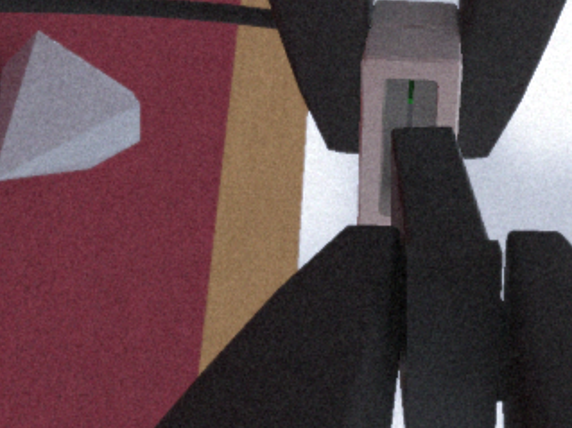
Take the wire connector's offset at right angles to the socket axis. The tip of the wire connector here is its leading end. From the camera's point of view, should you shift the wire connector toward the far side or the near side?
The far side
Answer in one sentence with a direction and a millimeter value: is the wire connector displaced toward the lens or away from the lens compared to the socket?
It is displaced 2.8 mm toward the lens.
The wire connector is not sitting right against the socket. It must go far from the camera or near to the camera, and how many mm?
Far from the camera, by 2.8 mm.
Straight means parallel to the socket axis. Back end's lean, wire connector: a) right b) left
a
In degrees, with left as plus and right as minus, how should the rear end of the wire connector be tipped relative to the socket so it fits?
+6.4°
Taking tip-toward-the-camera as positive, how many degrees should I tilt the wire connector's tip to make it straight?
3.4 degrees
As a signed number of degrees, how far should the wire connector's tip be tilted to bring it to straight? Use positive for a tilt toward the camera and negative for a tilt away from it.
+3.4°
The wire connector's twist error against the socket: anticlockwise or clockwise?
The twist error is anticlockwise.
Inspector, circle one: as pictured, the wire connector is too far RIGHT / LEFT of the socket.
Right
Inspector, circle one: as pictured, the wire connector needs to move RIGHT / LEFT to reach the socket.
Left
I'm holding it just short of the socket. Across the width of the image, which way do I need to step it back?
To the left.
